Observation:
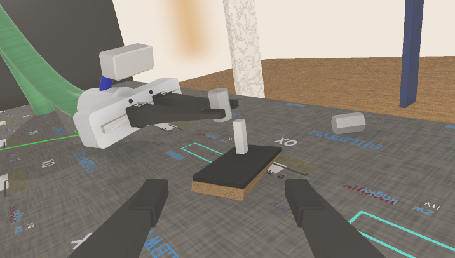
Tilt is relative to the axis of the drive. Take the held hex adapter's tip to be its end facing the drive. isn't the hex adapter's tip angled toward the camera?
no
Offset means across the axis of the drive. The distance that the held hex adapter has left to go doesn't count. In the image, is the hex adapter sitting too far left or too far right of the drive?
Left
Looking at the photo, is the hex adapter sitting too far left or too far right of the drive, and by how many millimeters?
Too far left, 16.0 mm
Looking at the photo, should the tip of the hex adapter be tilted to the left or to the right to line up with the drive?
To the left.
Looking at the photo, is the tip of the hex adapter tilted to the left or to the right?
To the right.
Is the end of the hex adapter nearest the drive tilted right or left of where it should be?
right
